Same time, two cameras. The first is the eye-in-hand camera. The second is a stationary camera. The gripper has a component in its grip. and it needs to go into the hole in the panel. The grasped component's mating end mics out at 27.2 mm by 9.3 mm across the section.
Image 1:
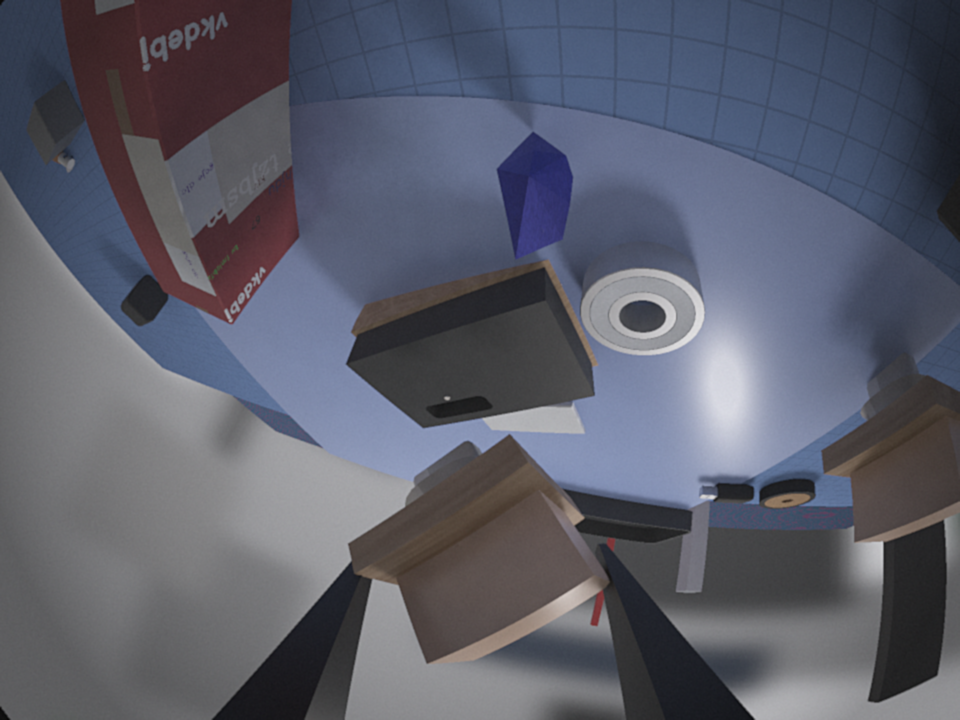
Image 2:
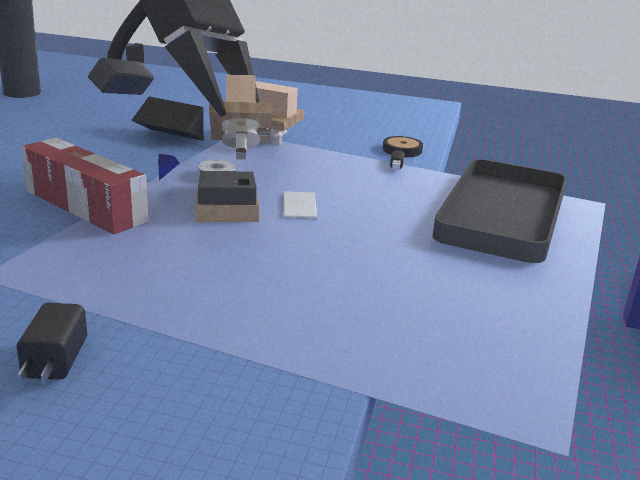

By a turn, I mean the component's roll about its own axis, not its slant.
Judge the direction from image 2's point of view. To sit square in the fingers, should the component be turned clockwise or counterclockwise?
Counterclockwise
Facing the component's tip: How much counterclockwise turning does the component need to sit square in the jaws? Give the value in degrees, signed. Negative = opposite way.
+30
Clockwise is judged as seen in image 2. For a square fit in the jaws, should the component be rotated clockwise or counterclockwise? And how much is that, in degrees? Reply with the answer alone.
Counterclockwise, 30°
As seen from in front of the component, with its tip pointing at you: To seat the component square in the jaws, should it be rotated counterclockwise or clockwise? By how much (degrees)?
Counterclockwise, 30°
